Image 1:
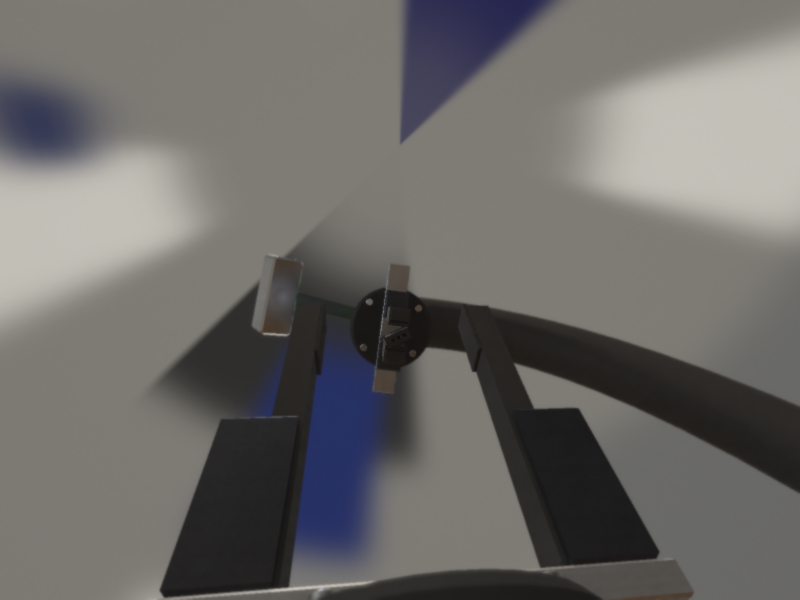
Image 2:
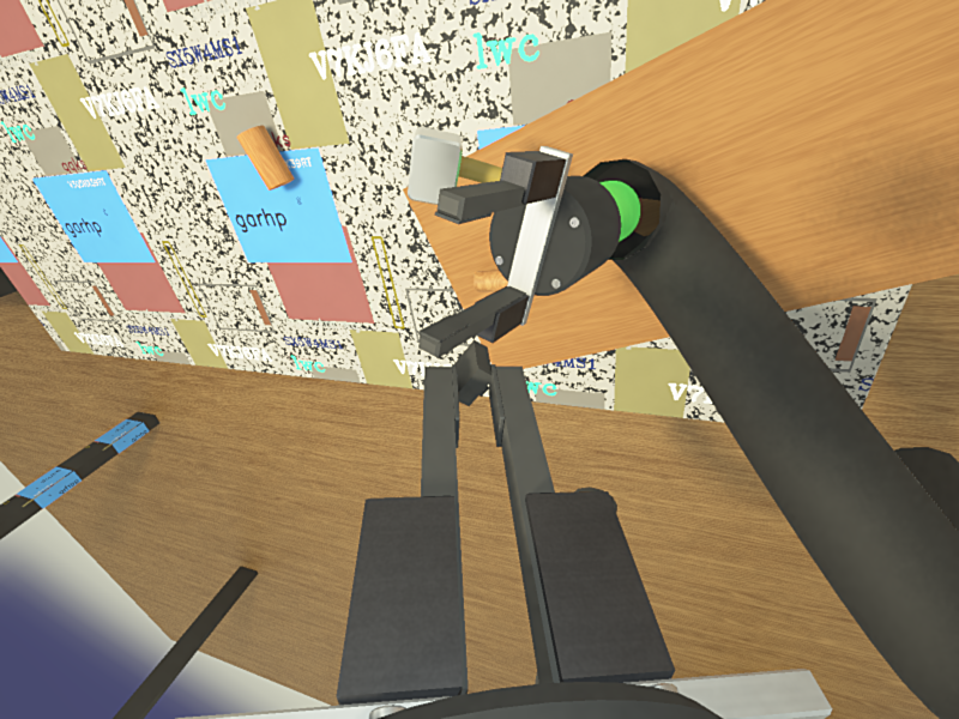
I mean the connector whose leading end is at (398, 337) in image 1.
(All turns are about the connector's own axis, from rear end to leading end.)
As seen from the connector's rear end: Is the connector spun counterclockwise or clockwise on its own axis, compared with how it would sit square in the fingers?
clockwise

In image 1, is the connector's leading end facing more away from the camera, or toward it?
toward
